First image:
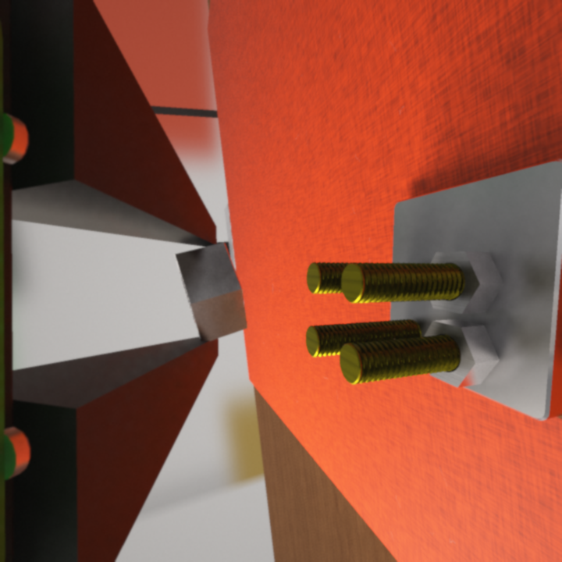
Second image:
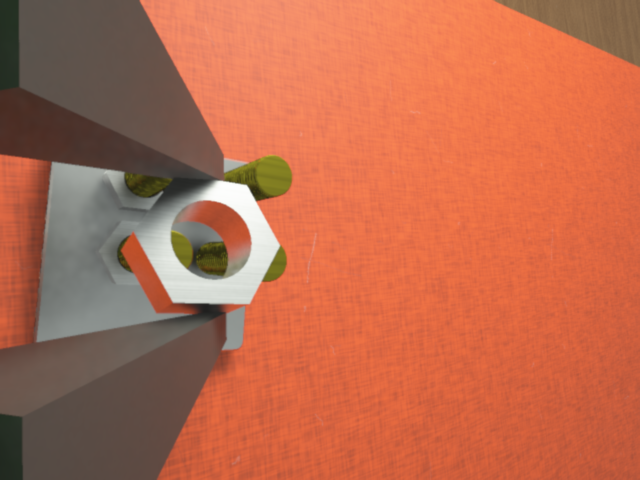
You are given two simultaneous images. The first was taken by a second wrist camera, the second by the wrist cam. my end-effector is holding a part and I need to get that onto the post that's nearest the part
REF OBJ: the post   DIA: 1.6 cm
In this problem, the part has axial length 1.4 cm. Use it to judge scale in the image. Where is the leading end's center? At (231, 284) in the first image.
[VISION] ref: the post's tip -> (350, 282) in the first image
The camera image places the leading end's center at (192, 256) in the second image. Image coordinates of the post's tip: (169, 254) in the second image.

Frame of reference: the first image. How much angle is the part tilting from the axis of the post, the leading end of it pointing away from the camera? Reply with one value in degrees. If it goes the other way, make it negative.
0

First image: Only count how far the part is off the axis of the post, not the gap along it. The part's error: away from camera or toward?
Toward the camera.

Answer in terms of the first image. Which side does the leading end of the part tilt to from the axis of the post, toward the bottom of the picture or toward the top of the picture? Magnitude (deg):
15° up

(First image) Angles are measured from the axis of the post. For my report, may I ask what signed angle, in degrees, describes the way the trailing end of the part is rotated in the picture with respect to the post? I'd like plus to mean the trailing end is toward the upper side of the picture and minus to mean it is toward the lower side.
-15°
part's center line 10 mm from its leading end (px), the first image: (199, 293)
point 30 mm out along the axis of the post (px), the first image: (275, 283)
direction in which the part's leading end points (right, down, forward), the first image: [0.91, -0.28, 0.32]
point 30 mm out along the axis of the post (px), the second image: (199, 255)
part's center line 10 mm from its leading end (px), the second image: (207, 244)
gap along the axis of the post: 46.1 mm
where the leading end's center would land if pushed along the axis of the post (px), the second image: (147, 254)
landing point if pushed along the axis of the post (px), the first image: (360, 282)
